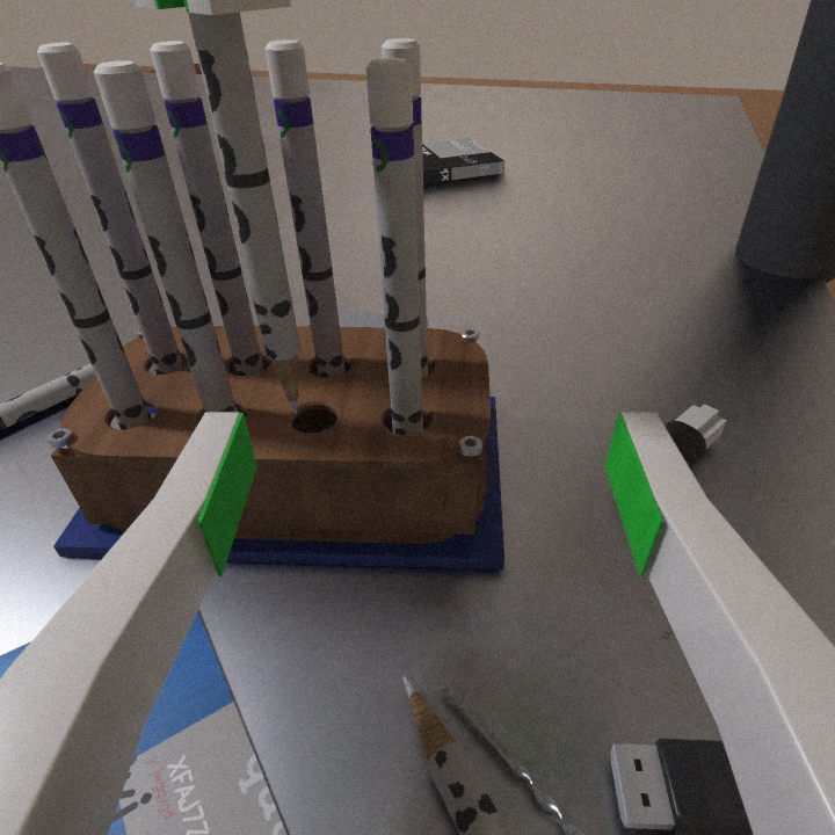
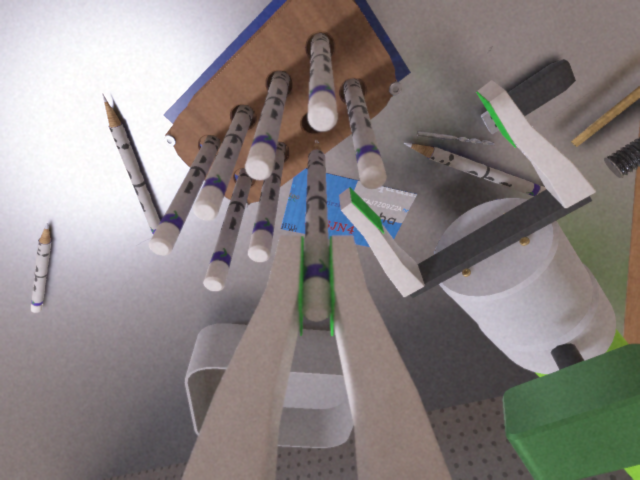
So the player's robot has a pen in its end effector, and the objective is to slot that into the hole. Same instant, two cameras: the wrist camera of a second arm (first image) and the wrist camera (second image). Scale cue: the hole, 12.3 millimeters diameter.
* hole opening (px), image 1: (314, 416)
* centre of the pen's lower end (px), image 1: (295, 413)
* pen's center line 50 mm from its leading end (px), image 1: (256, 219)
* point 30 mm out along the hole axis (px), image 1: (296, 317)
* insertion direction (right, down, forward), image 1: [0.02, 0.78, 0.63]
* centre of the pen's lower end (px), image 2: (316, 140)
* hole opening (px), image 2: (313, 123)
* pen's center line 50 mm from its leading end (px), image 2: (316, 193)
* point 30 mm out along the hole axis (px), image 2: (312, 150)
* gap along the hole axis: 5.9 mm
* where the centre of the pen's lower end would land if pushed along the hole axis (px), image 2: (316, 135)
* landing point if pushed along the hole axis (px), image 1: (299, 430)
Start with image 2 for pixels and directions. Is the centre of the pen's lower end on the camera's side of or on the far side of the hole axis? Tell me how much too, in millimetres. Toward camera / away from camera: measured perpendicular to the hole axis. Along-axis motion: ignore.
far side, 6.3 mm
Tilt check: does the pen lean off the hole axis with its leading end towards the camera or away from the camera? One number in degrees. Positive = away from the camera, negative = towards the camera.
0
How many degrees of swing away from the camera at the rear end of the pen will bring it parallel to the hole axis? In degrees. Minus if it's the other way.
0
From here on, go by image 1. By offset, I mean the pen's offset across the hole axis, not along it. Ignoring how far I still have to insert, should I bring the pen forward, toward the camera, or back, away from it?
I should bring it back.
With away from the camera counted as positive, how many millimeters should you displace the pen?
4.8 mm
